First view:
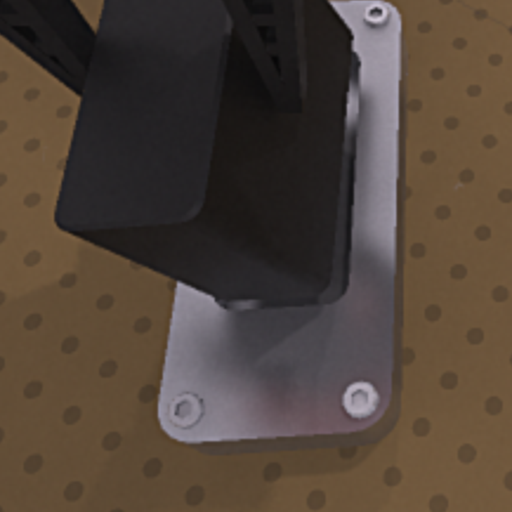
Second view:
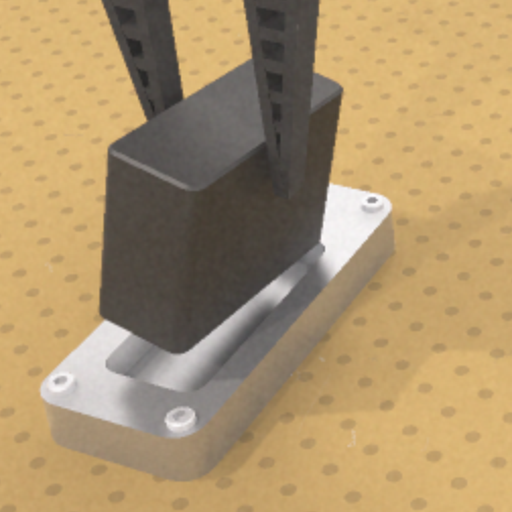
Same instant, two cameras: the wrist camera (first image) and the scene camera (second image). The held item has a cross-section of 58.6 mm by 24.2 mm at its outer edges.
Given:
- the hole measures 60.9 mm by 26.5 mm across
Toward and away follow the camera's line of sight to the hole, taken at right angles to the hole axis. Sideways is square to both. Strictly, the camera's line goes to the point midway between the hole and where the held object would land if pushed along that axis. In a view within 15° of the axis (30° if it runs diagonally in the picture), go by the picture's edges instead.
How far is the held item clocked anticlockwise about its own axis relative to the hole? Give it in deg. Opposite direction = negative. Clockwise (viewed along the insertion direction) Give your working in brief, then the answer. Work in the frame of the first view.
Across its leading end, its midline runs from [271, 296] to [303, 35]
Matched to the hole, that would run from [280, 295] to [295, 36]
So it's rolled about 4° clockwise
Final answer: -4
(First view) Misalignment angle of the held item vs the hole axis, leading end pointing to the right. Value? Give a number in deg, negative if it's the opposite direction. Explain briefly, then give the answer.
Leading end at [288, 157]
30 mm back along its center line: [209, 91]
If it were straight, that would be at [245, 75]
The difference has a component of 39.5 px to the left
At about 6.02 px/mm, that's 39.5 / 6.02 = 6.6 mm
Its top leans asin(6.6 / 30) = 13° that way, so its leading end points to the right
Final answer: 13
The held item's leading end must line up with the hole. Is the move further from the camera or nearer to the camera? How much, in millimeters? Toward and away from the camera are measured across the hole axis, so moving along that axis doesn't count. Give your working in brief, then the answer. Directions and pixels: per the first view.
The first view: leading end at [288, 157], hole at [292, 168]
The second view: leading end at [215, 275], hole at [220, 302]
Let g be the gap along the axis, d the offset away from the first view's camera, and s the offset to the right in the first view
s ≈ 0.4 mm
In the first view it looks 2.3 mm out along the axis: 0.52 g + 0.85 d = 2.3
In the second view it looks 6.6 mm out along the axis: 0.8 g - 0.59 d + 0.11 s = 6.6
Solving: g = 7.0 mm, d = -1.6 mm
Final answer: further, 1.6 mm
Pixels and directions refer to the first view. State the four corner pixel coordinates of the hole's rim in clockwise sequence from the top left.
[244, 52], [361, 47], [348, 303], [210, 311]
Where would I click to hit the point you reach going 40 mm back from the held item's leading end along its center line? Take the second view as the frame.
[230, 135]
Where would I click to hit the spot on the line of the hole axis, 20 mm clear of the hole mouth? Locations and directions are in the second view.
[208, 234]
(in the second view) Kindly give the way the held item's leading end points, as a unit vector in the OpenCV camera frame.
[-0.20, 0.83, 0.52]
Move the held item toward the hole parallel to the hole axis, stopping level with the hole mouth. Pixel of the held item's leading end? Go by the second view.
[219, 298]
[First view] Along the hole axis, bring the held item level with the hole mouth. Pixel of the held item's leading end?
[296, 172]
